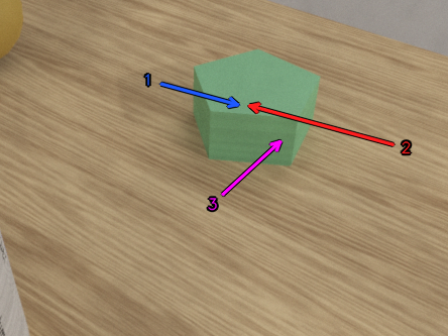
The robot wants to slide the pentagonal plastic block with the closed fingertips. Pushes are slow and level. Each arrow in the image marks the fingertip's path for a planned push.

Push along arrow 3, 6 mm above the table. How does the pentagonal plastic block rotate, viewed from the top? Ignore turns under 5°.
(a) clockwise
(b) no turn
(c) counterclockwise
c
